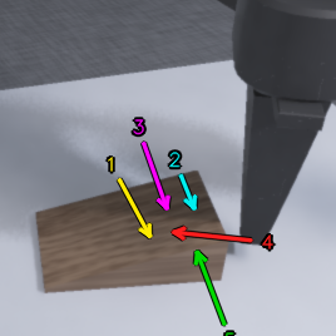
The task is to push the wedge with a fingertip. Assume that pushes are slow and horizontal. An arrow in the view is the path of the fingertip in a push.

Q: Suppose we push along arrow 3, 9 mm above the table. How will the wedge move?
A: It slides, and turns clockwise by about 15° (seen from above).
